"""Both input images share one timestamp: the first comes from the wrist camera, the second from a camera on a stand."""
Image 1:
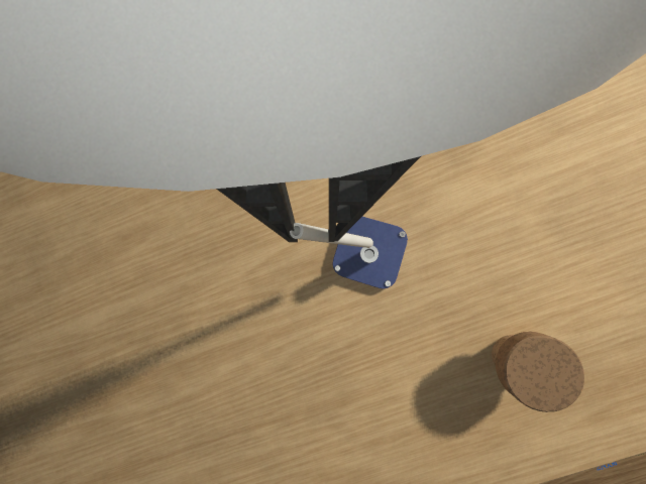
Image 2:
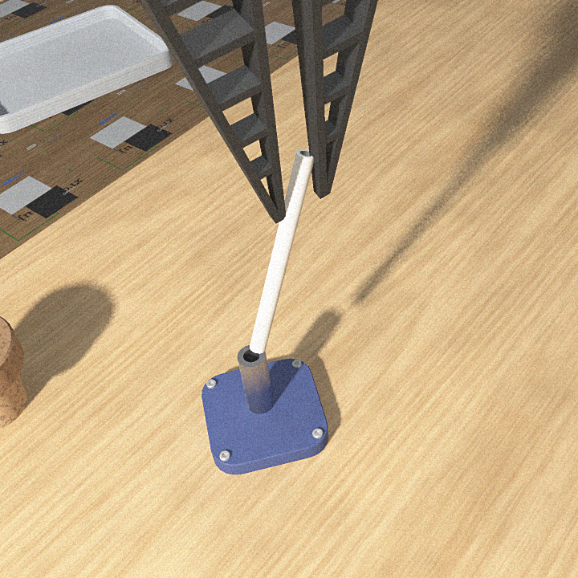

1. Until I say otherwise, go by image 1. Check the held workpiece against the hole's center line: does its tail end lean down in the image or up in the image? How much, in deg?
1° down
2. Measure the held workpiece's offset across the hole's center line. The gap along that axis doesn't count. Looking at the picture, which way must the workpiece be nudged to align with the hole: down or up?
Down
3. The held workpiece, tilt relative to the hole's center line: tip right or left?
Right
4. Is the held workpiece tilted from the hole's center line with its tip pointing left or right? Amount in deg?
21° right
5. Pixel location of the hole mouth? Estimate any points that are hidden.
(369, 253)
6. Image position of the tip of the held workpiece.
(368, 242)
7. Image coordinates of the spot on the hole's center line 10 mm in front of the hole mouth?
(369, 253)
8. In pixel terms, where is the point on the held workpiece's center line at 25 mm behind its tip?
(353, 240)
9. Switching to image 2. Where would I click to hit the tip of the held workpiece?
(257, 348)
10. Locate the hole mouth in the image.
(251, 355)
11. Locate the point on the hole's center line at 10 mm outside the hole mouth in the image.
(248, 339)
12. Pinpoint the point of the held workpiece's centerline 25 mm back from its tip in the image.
(270, 298)
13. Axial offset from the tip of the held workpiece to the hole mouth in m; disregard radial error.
0.0107 m
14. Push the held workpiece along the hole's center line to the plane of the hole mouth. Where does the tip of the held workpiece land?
(260, 365)
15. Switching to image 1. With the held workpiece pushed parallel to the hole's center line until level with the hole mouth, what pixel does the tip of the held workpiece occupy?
(368, 244)
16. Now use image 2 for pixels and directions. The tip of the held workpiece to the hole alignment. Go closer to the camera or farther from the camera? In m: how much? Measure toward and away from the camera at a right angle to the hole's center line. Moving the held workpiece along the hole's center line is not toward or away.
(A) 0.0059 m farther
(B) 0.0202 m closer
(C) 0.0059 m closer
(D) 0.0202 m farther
A
